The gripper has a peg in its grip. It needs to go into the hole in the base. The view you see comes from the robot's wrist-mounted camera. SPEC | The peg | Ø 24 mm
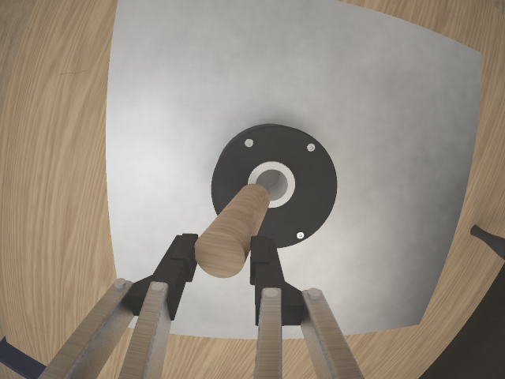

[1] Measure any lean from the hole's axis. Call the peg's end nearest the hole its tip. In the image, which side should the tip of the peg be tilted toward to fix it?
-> Left
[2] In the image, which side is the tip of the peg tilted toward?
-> Right
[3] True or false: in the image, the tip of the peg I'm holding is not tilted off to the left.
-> True
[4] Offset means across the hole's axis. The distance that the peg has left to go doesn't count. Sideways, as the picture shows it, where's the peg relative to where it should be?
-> Too far left
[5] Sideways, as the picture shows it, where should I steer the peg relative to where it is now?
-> Further right
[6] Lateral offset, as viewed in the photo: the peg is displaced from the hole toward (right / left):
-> Left
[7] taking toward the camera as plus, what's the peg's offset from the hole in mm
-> -2.3 mm
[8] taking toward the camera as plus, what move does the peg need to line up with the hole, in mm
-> +2.3 mm
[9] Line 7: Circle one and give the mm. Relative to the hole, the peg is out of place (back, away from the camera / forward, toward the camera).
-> Back, away from the camera, 2.3 mm
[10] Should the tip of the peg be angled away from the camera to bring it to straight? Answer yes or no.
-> no
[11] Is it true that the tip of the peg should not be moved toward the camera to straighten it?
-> No
